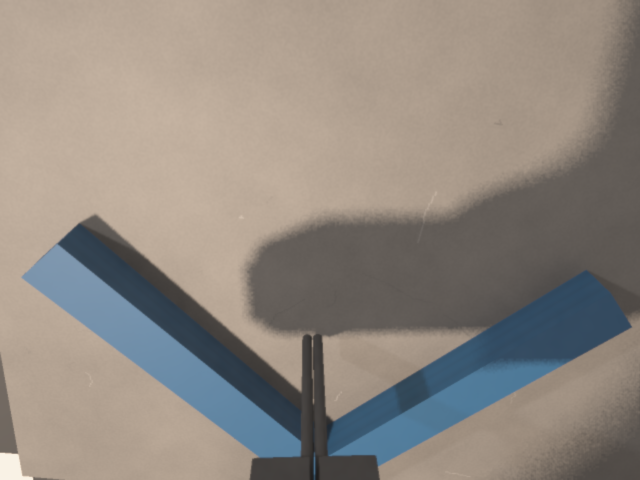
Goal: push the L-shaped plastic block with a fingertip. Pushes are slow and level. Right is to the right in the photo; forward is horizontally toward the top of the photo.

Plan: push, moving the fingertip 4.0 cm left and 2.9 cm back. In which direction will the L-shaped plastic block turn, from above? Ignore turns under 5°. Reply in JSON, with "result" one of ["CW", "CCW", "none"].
{"result": "CCW"}

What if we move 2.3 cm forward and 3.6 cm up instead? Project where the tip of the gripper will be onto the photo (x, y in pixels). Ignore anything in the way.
(313, 369)

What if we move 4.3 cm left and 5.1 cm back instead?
(198, 453)

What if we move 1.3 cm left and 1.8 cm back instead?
(276, 386)
